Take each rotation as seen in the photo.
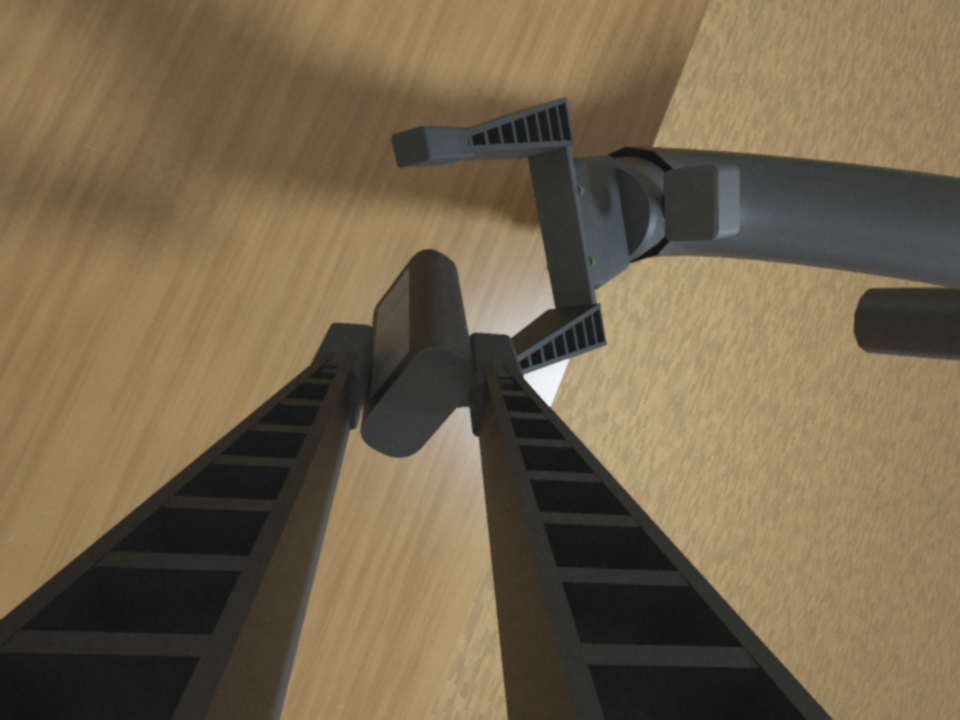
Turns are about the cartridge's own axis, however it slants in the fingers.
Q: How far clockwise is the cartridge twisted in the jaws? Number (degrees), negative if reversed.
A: 32

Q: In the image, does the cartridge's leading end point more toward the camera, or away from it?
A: away
